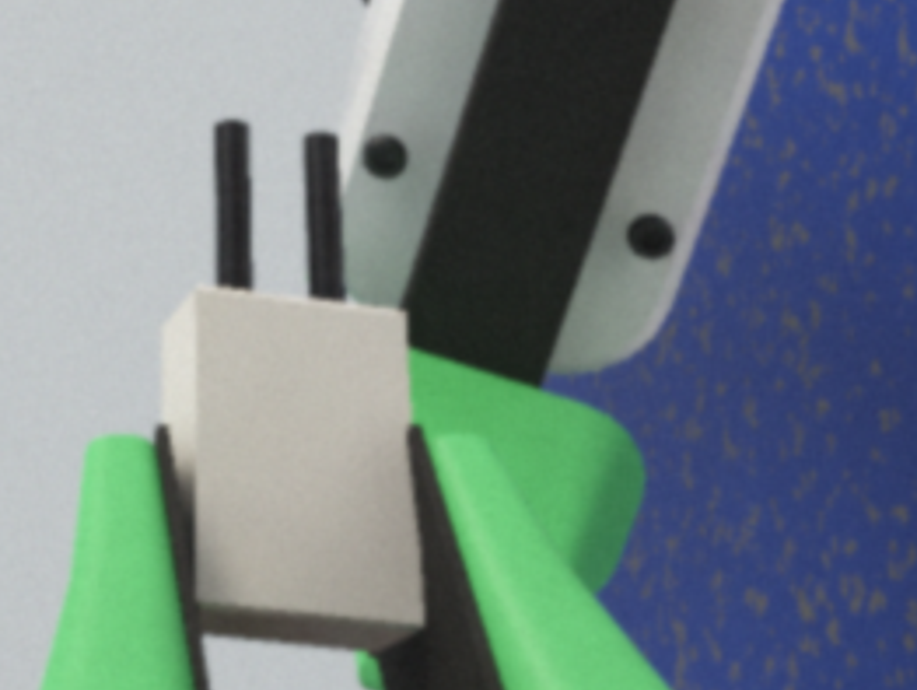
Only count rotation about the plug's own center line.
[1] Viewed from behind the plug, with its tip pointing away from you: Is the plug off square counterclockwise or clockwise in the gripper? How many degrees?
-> 9° clockwise

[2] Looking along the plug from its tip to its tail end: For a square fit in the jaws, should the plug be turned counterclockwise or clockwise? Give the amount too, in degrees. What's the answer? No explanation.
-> 9° clockwise

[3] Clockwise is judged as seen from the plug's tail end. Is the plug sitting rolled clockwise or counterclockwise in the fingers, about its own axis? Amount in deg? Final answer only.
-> 9° clockwise

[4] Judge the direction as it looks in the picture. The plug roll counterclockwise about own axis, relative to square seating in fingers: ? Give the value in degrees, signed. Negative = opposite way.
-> -9
